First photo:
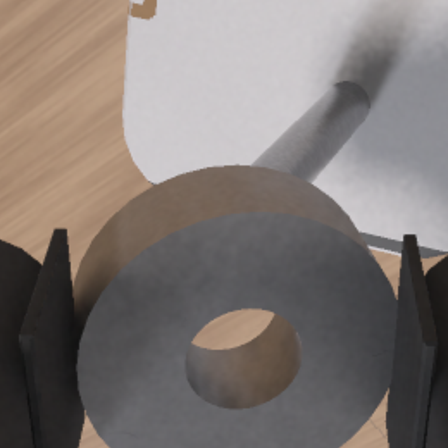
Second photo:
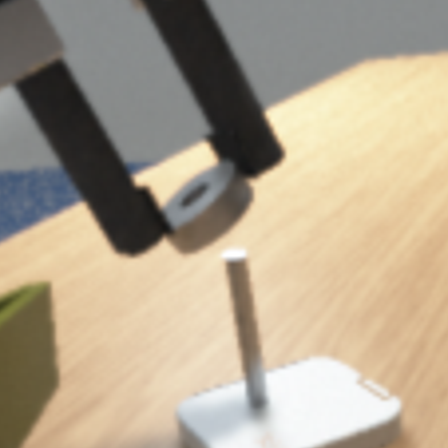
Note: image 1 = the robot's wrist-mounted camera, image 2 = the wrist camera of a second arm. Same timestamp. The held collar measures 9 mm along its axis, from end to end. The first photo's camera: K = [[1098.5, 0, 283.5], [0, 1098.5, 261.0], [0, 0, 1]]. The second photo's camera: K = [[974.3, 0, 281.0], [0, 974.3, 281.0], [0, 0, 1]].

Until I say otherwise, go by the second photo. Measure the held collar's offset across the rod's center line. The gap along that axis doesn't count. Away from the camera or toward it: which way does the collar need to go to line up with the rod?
toward
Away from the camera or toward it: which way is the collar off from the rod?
away
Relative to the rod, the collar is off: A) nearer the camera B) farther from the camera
B
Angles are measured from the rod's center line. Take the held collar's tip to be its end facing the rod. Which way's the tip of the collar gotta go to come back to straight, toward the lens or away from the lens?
Toward
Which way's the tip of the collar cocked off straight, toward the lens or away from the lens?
Away
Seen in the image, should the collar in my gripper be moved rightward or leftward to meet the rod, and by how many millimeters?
Rightward, 3.6 mm
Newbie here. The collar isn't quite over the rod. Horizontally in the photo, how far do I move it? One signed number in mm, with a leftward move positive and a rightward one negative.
-3.6 mm
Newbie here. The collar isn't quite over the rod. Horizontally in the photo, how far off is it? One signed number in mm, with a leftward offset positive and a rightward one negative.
+3.6 mm
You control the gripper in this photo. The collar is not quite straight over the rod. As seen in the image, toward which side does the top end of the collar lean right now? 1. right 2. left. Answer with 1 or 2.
2
